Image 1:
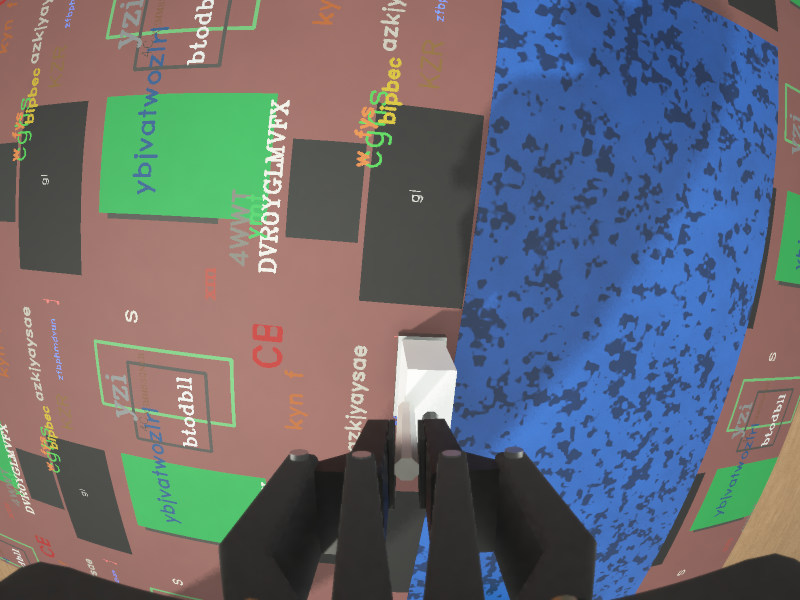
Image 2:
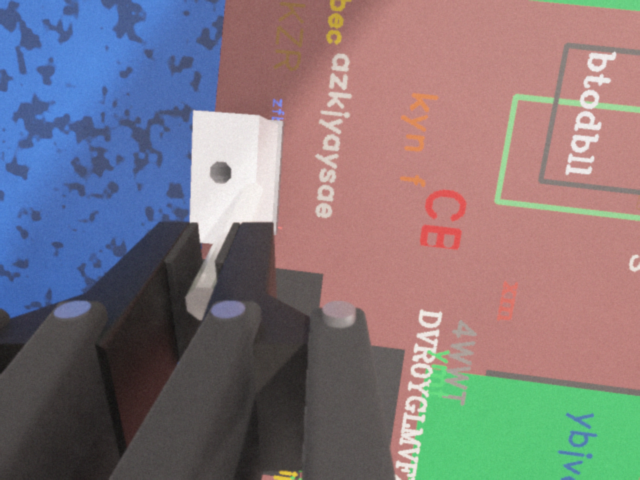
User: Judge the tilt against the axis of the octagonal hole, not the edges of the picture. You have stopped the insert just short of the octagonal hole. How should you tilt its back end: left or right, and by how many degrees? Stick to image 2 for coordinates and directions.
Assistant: Left, 4°
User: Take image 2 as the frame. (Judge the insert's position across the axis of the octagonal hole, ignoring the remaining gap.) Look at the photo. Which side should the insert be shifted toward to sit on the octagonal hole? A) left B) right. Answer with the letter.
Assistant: A
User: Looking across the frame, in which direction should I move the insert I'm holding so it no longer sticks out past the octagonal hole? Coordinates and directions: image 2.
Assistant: To the left.
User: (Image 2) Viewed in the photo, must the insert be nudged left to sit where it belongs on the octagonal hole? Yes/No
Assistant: Yes
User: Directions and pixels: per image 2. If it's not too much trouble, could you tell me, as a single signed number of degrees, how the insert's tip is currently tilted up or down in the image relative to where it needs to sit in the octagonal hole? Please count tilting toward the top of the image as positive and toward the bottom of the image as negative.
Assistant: +14°
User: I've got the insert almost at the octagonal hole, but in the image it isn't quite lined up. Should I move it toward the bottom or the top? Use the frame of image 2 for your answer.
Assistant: top
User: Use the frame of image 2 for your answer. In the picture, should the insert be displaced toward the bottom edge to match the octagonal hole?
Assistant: No
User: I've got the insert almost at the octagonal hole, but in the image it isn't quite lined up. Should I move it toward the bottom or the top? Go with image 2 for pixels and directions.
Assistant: top
